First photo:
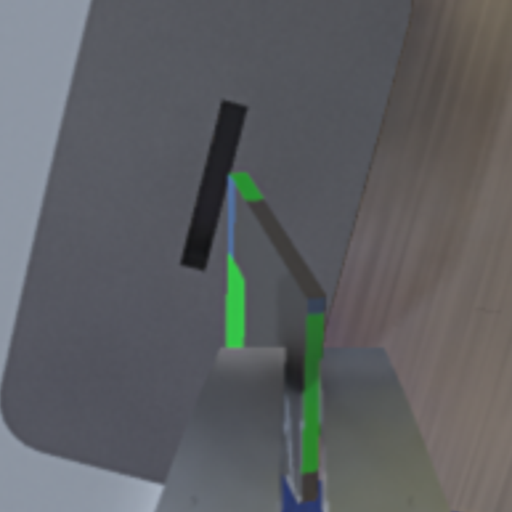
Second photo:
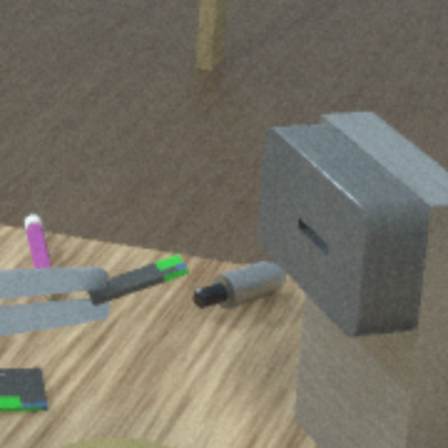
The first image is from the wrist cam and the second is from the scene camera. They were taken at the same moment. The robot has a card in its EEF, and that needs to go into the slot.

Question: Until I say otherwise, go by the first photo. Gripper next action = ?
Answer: Tilt the card's rear end 16° left and 12° up in the image, pivoting on its leading end. Twist it 15° clockwise, as seen from its rear end. Shift the card 5 mm left and 1 mm up in the image. Then push it straight in.
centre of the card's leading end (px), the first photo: (236, 266)
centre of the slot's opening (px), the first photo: (213, 186)
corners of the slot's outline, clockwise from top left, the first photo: (222, 99), (248, 106), (205, 272), (179, 265)
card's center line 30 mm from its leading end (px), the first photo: (306, 394)
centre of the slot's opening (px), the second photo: (313, 236)
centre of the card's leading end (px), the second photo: (184, 263)
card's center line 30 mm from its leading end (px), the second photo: (95, 293)
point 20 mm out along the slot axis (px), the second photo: (257, 241)
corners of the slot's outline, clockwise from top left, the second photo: (298, 217), (328, 246), (327, 257), (297, 228)
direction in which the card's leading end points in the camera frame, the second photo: [0.93, -0.30, 0.20]
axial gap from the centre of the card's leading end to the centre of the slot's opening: 45 mm
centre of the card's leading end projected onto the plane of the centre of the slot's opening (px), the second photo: (312, 252)
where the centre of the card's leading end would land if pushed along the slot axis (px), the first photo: (249, 194)
